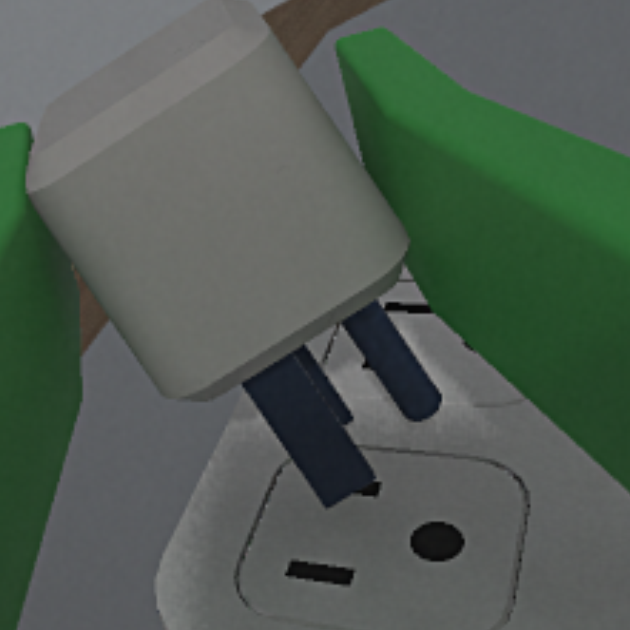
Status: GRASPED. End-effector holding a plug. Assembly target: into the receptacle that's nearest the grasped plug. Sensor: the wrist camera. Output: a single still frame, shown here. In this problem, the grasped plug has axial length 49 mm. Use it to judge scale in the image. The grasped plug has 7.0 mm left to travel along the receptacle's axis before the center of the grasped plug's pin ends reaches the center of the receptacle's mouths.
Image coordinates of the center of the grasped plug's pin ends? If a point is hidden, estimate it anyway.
(380, 437)
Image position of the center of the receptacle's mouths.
(381, 534)
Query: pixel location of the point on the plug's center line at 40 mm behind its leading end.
(178, 139)
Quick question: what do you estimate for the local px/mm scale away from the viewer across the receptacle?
7.1
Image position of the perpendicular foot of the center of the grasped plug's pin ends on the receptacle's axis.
(367, 478)
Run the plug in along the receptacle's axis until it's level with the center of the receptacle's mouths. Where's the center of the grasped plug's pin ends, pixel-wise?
(393, 490)
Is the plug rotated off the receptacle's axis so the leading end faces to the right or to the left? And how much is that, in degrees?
right, 20°
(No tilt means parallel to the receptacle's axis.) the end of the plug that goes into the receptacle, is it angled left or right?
right
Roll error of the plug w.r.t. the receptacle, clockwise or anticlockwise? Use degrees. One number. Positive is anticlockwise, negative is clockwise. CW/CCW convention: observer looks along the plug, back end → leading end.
28
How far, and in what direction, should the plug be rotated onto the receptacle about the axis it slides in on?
28 degrees clockwise
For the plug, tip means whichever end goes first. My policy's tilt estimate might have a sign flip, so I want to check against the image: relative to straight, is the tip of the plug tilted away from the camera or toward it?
The tip is tilted toward the camera.
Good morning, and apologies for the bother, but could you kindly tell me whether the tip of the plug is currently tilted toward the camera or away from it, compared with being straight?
Toward
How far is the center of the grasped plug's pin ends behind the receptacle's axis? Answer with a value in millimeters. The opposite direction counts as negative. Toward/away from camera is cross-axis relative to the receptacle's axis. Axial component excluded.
6
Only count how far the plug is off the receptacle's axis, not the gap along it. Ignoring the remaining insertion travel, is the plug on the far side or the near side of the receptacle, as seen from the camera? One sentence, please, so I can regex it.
It is on the far side.
